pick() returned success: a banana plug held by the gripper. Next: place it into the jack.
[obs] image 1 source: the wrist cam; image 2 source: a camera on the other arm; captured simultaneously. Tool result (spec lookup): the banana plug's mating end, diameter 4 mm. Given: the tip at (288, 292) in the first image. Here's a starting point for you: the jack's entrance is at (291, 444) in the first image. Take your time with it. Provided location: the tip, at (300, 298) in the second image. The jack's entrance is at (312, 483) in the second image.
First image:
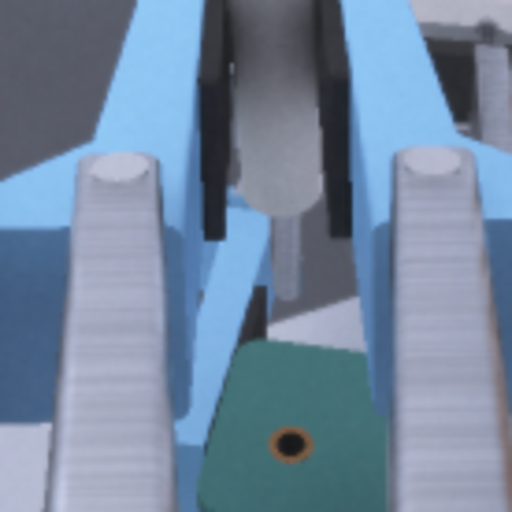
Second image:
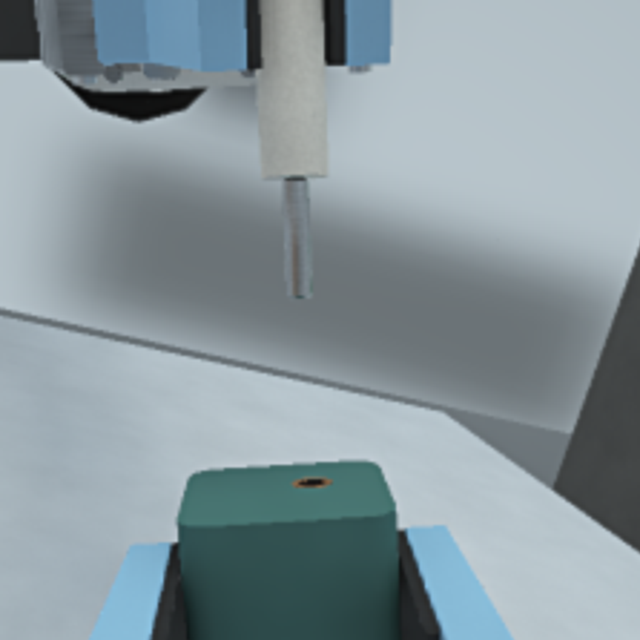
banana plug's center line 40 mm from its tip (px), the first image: (274, 48)
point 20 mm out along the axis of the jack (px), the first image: (289, 337)
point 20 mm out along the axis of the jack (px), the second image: (305, 358)
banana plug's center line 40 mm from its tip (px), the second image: (288, 22)
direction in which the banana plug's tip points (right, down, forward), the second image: [0.05, 0.98, 0.18]
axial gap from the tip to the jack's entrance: 29.0 mm
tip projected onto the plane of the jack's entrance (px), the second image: (310, 481)
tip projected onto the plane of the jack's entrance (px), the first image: (291, 451)
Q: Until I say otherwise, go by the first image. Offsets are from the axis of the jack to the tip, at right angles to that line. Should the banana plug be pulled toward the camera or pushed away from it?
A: pushed
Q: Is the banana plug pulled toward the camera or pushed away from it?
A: pulled
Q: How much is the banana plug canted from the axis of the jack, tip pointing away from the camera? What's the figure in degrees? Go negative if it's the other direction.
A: 3.5
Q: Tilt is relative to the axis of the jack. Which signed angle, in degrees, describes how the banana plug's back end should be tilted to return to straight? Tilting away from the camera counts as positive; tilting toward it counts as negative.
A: +3.5°
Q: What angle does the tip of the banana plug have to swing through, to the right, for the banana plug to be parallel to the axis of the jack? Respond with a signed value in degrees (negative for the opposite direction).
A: -1.7
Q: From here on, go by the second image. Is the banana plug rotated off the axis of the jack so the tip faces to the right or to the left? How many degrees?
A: left, 0.9°
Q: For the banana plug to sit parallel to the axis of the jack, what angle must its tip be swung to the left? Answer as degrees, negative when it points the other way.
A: -0.9
